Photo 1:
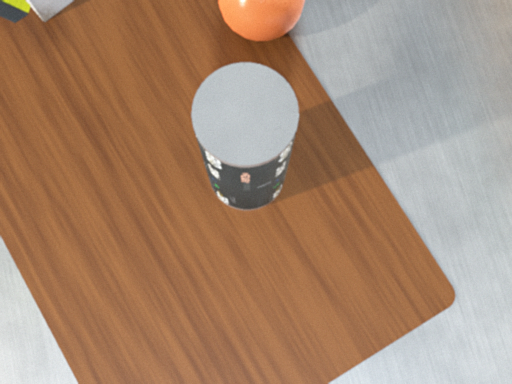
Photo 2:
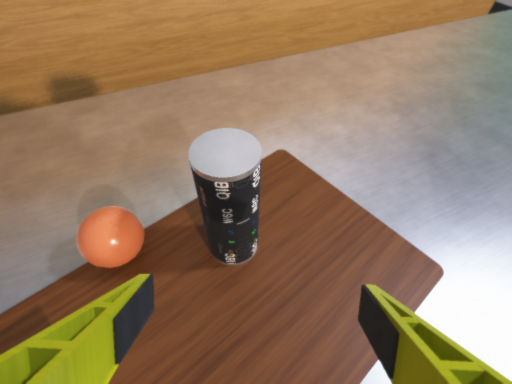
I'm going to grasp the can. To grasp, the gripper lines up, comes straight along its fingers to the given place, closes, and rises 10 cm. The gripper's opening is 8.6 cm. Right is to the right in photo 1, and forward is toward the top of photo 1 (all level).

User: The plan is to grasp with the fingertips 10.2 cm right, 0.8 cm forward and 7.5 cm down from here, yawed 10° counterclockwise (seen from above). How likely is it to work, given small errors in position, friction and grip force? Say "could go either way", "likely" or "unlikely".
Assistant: could go either way
